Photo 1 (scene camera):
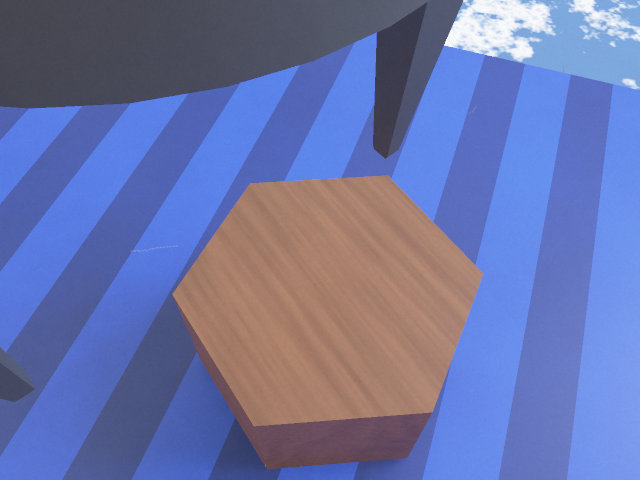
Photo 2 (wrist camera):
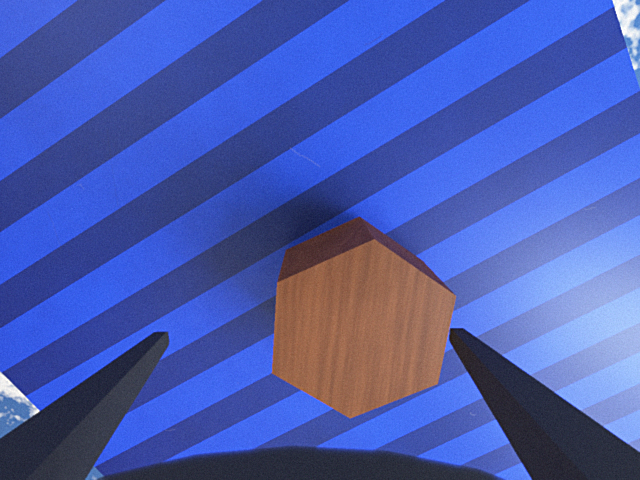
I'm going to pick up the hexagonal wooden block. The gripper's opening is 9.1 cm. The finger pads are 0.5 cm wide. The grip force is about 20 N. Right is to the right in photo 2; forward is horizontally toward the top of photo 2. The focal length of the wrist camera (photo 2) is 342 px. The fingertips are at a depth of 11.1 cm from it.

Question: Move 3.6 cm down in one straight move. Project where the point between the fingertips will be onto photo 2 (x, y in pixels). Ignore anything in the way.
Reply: (310, 290)

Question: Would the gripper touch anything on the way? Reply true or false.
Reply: true

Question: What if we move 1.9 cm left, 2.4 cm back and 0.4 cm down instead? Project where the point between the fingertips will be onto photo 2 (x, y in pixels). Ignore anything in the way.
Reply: (256, 392)

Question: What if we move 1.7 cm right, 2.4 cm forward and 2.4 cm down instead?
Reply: (356, 244)
